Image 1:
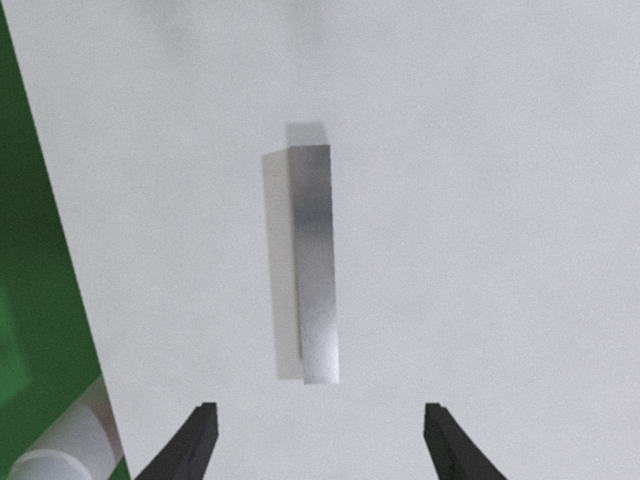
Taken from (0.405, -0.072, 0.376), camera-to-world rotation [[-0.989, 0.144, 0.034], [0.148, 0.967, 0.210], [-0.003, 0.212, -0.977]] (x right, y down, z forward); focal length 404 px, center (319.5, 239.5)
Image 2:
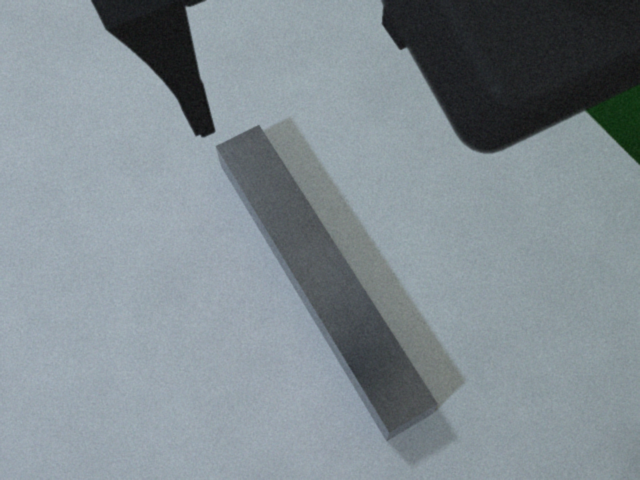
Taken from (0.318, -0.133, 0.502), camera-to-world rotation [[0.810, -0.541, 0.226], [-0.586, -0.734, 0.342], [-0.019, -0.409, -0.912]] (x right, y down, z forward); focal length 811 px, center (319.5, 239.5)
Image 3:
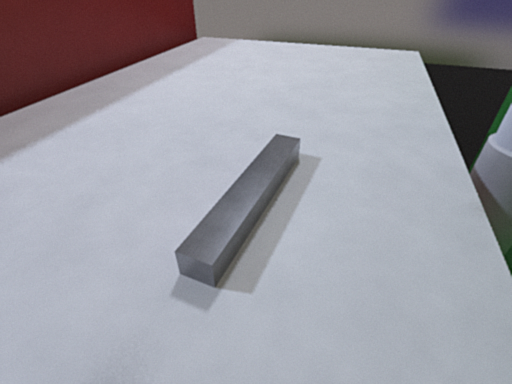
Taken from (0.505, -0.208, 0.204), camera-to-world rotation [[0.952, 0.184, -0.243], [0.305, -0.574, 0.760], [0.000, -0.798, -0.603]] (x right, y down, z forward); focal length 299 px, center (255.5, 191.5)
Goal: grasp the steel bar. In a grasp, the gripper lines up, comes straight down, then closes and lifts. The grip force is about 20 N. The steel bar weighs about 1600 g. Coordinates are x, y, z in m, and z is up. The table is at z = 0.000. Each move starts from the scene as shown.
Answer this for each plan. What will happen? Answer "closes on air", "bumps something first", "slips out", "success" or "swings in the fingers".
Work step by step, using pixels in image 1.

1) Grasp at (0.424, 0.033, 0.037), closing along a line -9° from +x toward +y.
Open fingertips: (270, 276) and (363, 276)
Their height above the table: 0.037 m
Way in: clear.
Between the pads: nothing. They close 0.009 m short of it.
Answer: closes on air

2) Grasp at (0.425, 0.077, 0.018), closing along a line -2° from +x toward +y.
Open fingertips: (280, 319) and (365, 311)
Their height above the table: 0.018 m
Way in: clear.
The fingers overlap it by 0.010 m from their tips.
Width at the pads: 0.033 m
Once gripped, the pads press on it head-on.
Weight: about 1600 g
Center of mass: (316, 268), 0.046 m horizontally from the middle of where it's gripped
That's more twist than the pads can resist.
Answer: swings in the fingers
